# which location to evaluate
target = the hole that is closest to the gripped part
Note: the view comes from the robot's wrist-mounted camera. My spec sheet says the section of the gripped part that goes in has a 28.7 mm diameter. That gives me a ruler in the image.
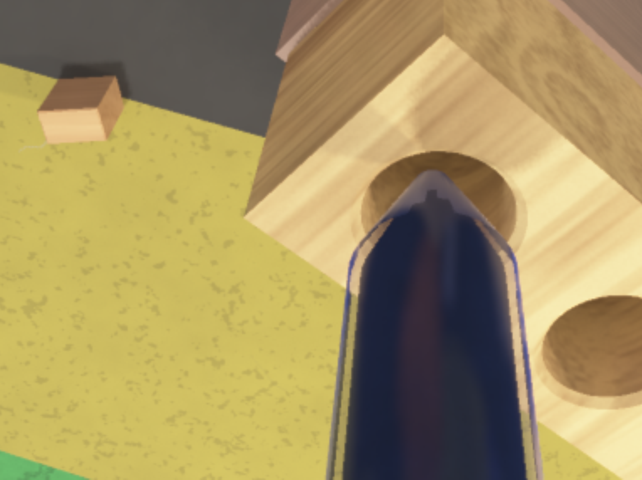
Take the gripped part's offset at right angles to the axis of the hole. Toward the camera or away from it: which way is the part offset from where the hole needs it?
Toward
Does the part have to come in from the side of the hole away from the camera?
No
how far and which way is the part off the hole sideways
1.2 mm left
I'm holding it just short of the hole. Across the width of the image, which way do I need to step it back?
To the right.
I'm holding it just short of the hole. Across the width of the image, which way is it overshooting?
To the left.
